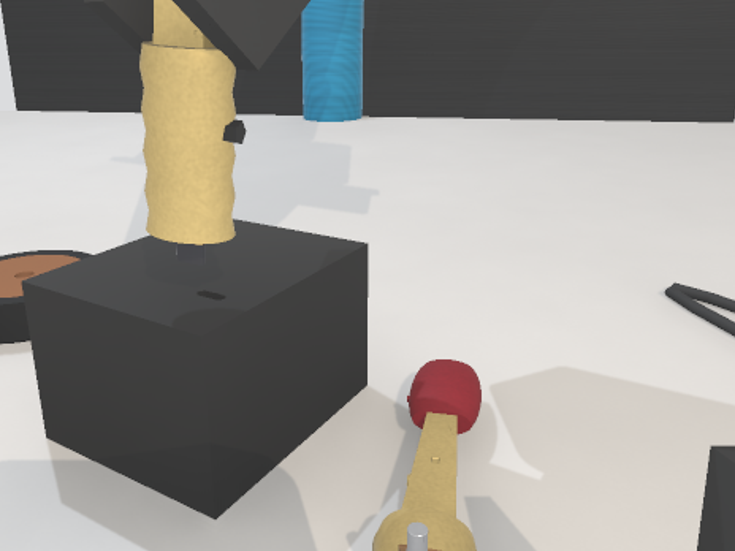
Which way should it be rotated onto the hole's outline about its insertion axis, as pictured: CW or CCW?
CW

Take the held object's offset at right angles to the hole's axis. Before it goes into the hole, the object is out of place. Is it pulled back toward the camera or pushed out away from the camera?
Pulled back

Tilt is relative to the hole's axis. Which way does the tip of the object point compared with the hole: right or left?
Left

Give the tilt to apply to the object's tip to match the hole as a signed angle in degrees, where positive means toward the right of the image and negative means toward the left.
+3°

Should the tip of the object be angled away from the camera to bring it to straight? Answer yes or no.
no

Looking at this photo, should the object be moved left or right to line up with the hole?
It should be moved right.
